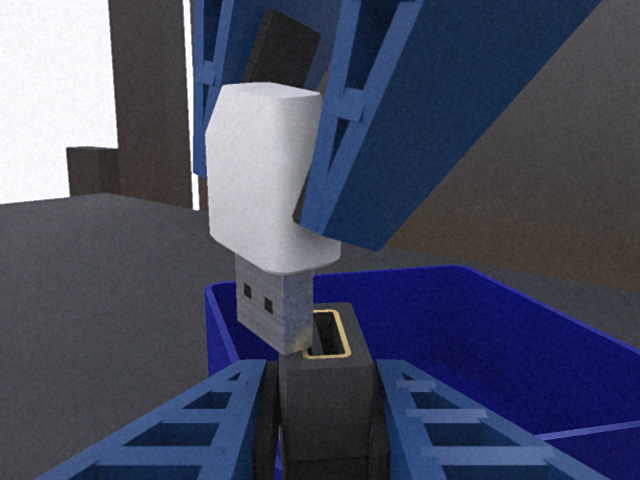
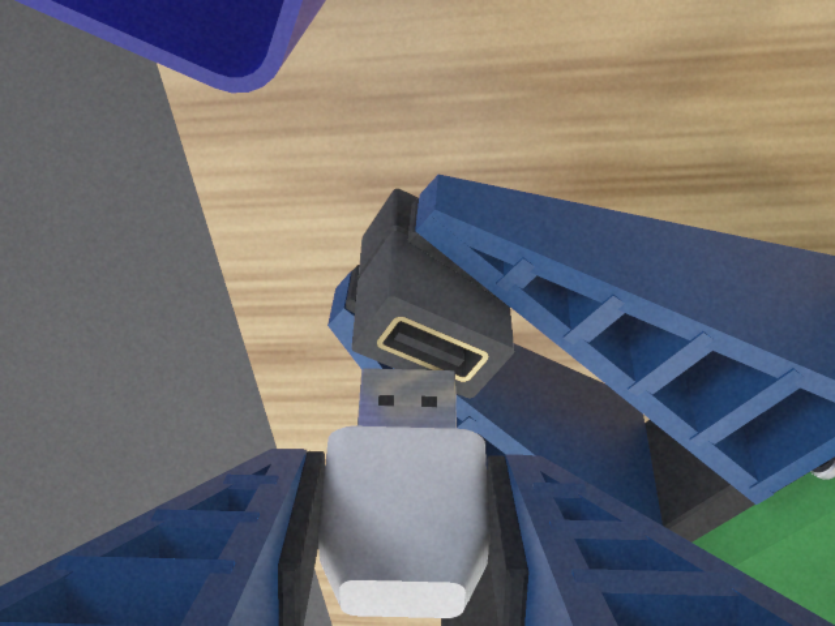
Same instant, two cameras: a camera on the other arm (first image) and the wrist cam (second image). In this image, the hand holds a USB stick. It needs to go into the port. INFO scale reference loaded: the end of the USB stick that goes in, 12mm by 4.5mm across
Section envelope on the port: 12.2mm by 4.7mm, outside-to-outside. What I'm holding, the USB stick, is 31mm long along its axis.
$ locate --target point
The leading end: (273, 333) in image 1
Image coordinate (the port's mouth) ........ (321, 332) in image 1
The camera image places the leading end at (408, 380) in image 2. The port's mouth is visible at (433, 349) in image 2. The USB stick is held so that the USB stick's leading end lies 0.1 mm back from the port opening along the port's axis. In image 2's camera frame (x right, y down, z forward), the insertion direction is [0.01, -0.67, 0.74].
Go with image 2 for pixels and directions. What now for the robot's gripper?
Roll the USB stick 28° clockwise, as seen from its tail end. Shift the USB stick 3.1 mm right and 5.4 mm towards the camera. Then push it straight in.
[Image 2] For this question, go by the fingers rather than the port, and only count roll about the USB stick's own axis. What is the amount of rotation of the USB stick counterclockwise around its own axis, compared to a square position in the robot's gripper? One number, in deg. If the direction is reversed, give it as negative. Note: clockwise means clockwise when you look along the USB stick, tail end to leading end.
0
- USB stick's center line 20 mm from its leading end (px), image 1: (271, 185)
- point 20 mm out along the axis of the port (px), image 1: (322, 186)
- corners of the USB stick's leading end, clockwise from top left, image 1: (236, 321), (265, 312), (314, 347), (283, 357)
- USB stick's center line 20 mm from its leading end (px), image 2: (404, 508)
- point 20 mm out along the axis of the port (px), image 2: (433, 477)
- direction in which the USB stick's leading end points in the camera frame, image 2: [0.01, -0.67, 0.74]
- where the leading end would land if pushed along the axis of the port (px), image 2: (408, 379)
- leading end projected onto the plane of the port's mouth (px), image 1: (273, 334)
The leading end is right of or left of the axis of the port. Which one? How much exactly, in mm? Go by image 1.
6.2 mm left
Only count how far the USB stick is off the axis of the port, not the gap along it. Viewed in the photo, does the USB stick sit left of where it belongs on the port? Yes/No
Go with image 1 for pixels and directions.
Yes
